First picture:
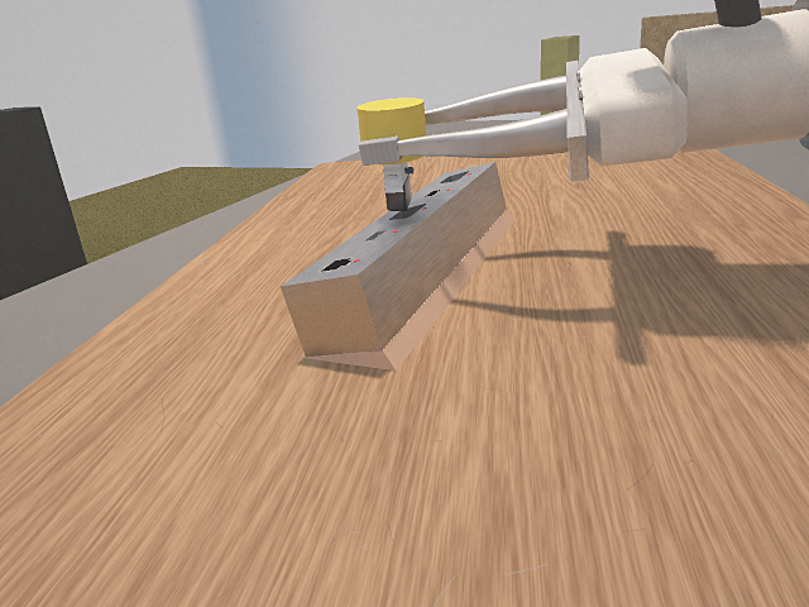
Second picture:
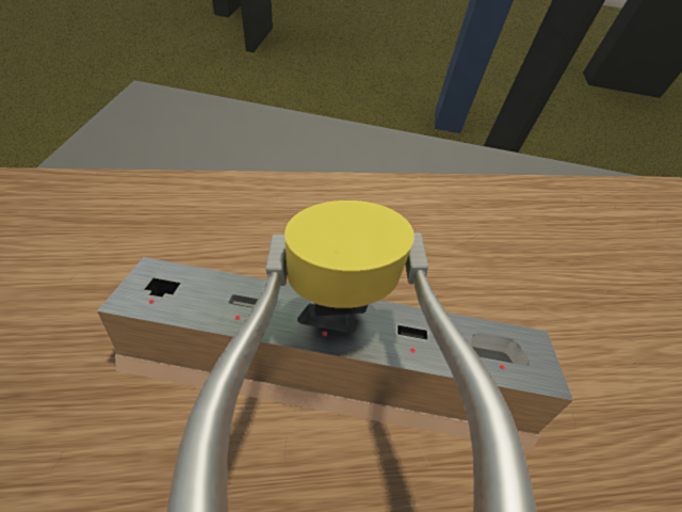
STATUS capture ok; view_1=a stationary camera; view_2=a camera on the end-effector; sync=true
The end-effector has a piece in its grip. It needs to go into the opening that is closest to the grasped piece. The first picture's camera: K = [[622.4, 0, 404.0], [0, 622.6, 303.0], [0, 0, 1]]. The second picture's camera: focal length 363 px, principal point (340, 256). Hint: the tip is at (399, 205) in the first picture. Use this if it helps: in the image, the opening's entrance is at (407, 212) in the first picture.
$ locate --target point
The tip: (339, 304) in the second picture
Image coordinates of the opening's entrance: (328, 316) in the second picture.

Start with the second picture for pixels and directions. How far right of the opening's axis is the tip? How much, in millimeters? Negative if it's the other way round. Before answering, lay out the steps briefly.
Tip at (339, 304), opening at (328, 316)
Gap along the axis ≈ 3.1 mm
Pushed straight in, it lands at (338, 309)
Its miss has a component of 9.1 px right
Scale that way ≈ 2.38 px/mm
Offset = 9.1 / 2.38 = 3.8 mm
Answer: 3.8

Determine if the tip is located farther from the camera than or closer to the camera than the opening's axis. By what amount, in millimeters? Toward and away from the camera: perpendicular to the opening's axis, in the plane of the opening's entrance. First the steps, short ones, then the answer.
The second picture: tip at (339, 304), opening at (328, 316)
The first picture: tip at (399, 205), opening at (407, 212)
Let g be the gap along the axis, d the offset away from the second picture's camera, and s the offset to the right in the second picture
s ≈ 3.8 mm
In the second picture it looks 5.5 mm out along the axis: 0.65 g + 0.76 d - 0.01 s = 5.5
In the first picture it looks 4.0 mm out along the axis: 0.98 g + 0.07 d + 0.16 s = 4.0
Solving: g = 3.1 mm, d = 4.6 mm
Answer: 4.6 mm farther

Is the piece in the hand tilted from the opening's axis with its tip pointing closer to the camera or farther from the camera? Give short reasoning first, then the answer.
If it were straight, the piece would be seen about 42° from end-on
It's seen about 30° from end-on
Its tail end leans 42 - 30 = 12° closer to the camera, so its tip points farther from the camera
Answer: Farther

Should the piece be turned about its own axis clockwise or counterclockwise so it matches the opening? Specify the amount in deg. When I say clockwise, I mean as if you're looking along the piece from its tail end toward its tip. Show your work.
Across its tip, its midline runs from (315, 306) to (362, 303)
Matched to the opening, that would run from (316, 300) to (362, 309)
So it's rolled about 15° counterclockwise
Answer: 15 degrees clockwise
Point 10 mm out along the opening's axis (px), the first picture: (401, 191)
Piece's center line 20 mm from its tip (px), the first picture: (395, 163)
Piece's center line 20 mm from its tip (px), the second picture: (343, 278)
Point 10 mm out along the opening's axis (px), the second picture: (330, 300)
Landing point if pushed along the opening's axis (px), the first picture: (401, 212)

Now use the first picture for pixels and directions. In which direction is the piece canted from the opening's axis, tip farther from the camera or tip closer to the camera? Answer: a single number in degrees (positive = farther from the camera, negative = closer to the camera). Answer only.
6

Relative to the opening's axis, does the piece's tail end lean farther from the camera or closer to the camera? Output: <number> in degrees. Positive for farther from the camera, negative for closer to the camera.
-6
